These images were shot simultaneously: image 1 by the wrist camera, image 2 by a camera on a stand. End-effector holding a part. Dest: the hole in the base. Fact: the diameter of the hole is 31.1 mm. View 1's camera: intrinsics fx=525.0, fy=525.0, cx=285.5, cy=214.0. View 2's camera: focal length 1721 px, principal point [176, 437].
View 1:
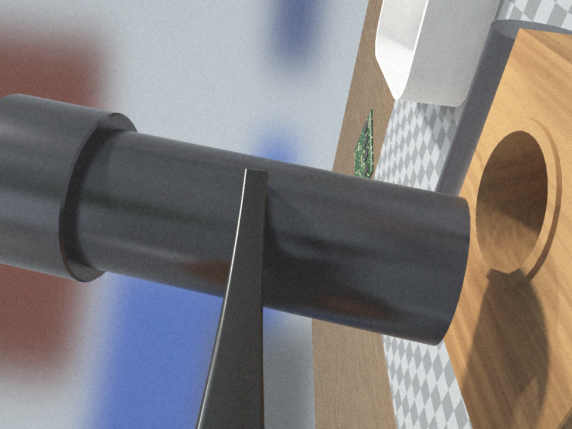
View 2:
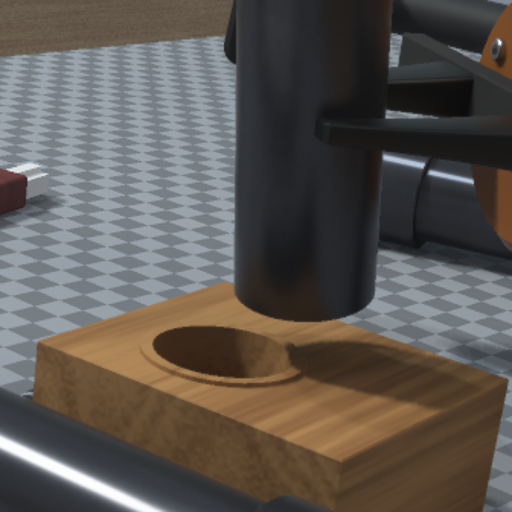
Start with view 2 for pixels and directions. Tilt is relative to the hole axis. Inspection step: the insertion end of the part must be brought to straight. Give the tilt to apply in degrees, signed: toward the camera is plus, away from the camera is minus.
9°
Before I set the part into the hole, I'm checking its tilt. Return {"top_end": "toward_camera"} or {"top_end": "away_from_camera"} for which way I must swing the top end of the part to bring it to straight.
{"top_end": "away_from_camera"}
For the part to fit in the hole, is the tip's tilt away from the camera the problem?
Yes
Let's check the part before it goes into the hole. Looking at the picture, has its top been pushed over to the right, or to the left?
Left
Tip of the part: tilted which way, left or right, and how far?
6° to the right
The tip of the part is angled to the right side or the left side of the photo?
It is angled to the right side.
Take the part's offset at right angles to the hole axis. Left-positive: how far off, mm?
-15.5 mm
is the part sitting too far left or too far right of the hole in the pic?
too far right
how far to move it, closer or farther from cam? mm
closer, 6.5 mm
